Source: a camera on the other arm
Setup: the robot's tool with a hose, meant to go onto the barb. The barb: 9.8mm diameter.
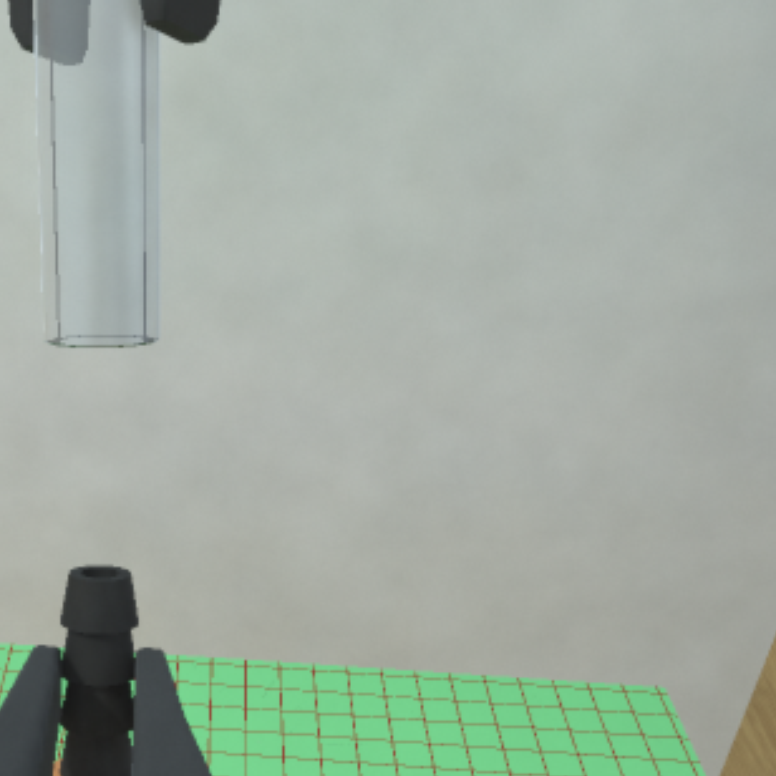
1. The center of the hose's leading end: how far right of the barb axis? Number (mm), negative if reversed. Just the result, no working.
-0.1
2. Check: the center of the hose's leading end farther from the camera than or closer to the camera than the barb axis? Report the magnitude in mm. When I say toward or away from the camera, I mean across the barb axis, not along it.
0.1 mm closer
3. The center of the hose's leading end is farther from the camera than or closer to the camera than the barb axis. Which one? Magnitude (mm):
0.1 mm closer
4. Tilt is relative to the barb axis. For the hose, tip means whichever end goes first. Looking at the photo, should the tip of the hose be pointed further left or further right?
It should be pointed further left.
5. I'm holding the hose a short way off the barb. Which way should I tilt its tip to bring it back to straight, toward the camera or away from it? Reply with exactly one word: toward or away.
toward
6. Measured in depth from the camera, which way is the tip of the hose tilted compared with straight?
Away from the camera
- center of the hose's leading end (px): (102, 341)
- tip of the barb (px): (100, 573)
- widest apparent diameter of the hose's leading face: 116 px
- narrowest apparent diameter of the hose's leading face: 14 px
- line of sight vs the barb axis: 75 degrees
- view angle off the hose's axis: 83 degrees
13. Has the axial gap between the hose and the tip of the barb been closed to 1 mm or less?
no
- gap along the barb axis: 27.7 mm
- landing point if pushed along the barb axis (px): (99, 573)
